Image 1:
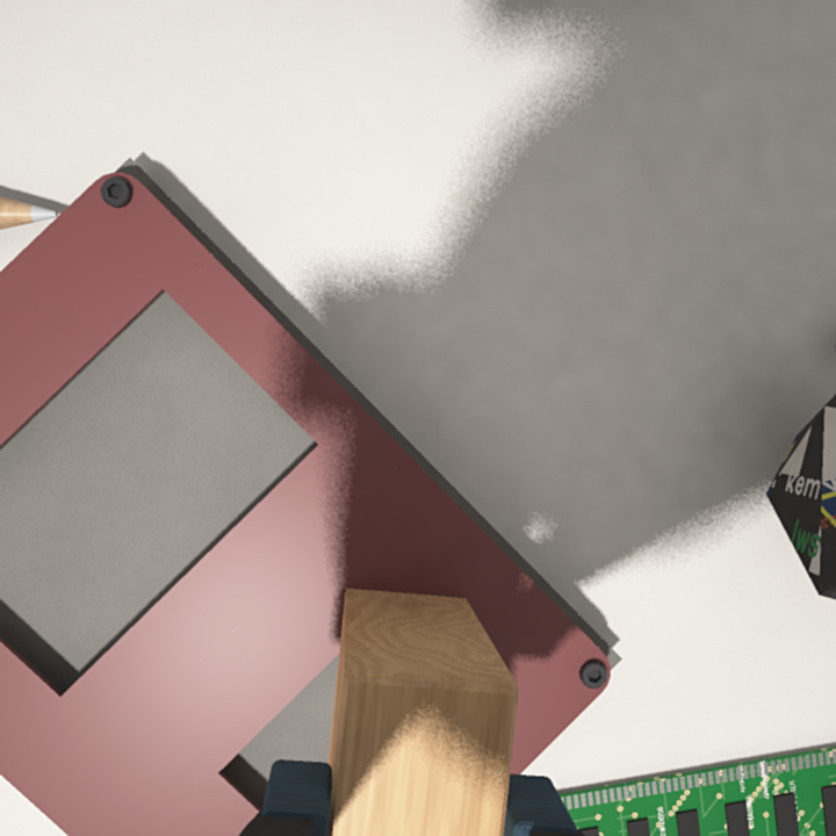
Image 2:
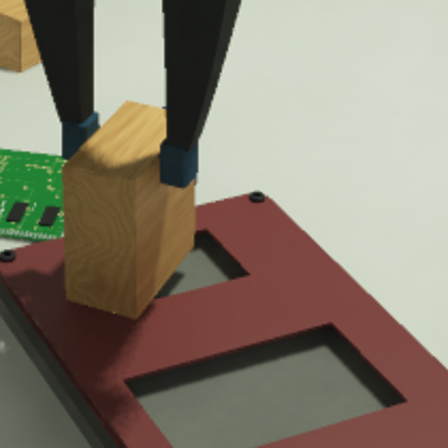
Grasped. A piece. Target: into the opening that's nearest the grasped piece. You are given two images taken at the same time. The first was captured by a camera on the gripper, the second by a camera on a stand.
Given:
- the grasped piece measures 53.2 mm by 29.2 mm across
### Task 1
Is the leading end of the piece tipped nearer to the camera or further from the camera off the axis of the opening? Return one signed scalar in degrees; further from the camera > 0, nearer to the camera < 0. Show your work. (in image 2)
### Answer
Leading end at [131, 273]
50 mm back along its center line: [130, 161]
If it were straight, that would be at [133, 160]
The difference has a component of 1.6 px nearer to the camera
At about 1.35 px/mm, that's 1.6 / 1.35 = 1.2 mm
Its tail end leans asin(1.2 / 50) = 1° that way, so its leading end points further from the camera
=> 1

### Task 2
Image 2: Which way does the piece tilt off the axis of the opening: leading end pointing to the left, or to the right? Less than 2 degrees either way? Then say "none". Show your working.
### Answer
Leading end at [131, 273]
50 mm back along its center line: [130, 161]
If it were straight, that would be at [133, 160]
The difference has a component of 2.8 px to the left
At about 2.71 px/mm, that's 2.8 / 2.71 = 1.0 mm
Its tail end leans asin(1.0 / 50) = 1° that way, so its leading end points to the right
=> none

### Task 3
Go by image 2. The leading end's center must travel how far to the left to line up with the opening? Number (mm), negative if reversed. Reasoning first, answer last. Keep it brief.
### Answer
Leading end at [131, 273], opening at [158, 268]
Gap along the axis ≈ 1.1 mm
Pushed straight in, it lands at [131, 276]
Its miss has a component of 27.0 px to the left
Scale that way ≈ 2.6 px/mm
Offset = 27.0 / 2.6 = 10.4 mm
=> -10.4

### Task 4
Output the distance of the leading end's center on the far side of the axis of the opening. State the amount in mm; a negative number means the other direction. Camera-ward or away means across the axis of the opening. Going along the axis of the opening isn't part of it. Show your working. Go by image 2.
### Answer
Image 2: leading end at [131, 273], opening at [158, 268]
Image 1: leading end at [394, 701], opening at [361, 735]
Let g be the gap along the axis, d the offset away from image 2's camera, and s the offset to the right in image 2
s ≈ -10.4 mm
In image 2 it looks -2.3 mm out along the axis: 0.84 g + 0.55 d + 0.01 s = -2.3
In image 1 it looks -7.4 mm out along the axis: 0.43 g + 0.86 d + 0.28 s = -7.4
Solving: g = 1.2 mm, d = -5.8 mm
=> -5.8

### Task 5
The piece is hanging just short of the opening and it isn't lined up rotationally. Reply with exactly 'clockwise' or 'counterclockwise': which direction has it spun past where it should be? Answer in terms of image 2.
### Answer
counterclockwise

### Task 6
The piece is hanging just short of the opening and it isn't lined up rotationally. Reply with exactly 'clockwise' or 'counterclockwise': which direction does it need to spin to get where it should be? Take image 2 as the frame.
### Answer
clockwise
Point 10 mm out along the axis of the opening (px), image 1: [361, 755]
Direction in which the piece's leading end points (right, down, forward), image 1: [-0.09, -0.02, 1.00]
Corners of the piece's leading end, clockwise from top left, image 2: [128, 231], [191, 248], [135, 319], [69, 300]
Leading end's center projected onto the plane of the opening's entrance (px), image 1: [394, 699]

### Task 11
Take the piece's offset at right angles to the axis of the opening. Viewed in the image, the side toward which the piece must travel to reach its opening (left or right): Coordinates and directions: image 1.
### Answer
Left

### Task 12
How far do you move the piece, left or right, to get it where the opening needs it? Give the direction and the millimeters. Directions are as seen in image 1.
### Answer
8.5 mm left
